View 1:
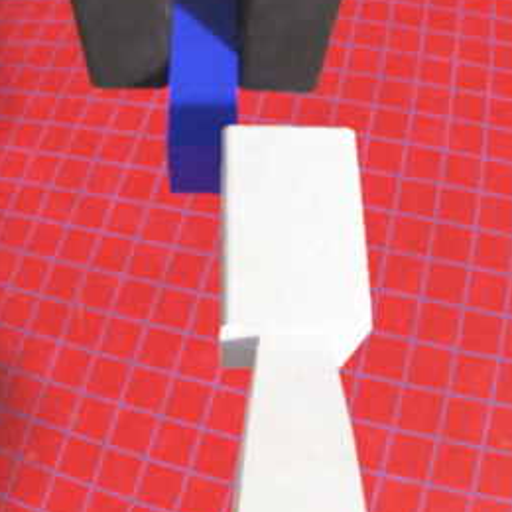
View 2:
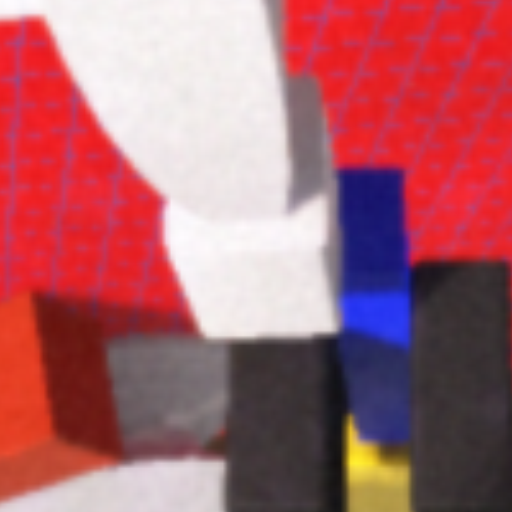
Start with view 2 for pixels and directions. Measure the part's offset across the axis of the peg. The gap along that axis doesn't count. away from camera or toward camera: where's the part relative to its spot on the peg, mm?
toward camera, 2.4 mm
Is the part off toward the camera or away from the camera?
toward the camera
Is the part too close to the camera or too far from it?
Too close
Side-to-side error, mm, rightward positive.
-8.0 mm
